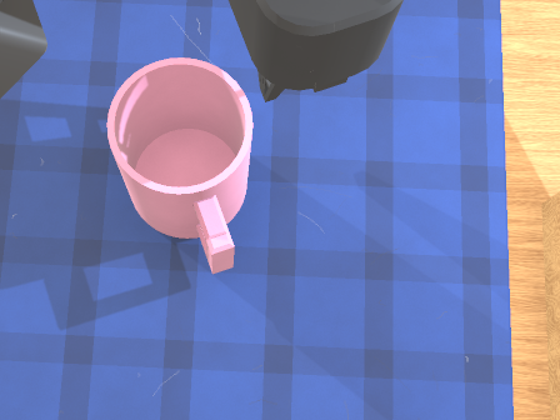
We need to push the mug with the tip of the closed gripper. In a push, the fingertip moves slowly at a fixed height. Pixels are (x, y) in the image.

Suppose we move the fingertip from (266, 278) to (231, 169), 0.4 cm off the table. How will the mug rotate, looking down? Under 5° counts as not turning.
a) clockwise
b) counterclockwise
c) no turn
b
